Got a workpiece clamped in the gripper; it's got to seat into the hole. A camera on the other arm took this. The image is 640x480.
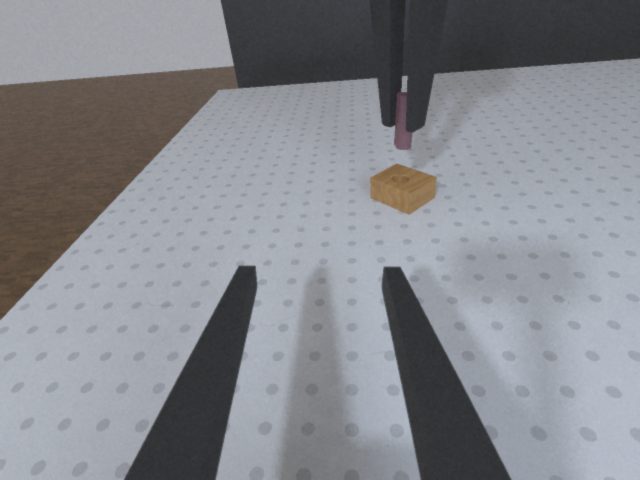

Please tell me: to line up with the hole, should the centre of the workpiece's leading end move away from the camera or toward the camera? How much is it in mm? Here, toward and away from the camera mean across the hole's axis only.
Away, 1 mm
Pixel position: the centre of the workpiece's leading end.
(403, 147)
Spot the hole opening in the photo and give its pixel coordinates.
(400, 178)
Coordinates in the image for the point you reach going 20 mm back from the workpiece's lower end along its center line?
(405, 119)
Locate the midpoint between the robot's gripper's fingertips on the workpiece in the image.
(402, 127)
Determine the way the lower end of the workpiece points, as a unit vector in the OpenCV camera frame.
[0.05, 0.80, 0.59]
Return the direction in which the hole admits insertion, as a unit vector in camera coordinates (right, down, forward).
[0.09, 0.80, 0.59]
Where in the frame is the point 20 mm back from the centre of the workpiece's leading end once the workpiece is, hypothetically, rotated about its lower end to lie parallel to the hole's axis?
(404, 119)
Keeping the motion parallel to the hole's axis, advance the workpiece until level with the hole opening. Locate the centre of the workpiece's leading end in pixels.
(402, 179)
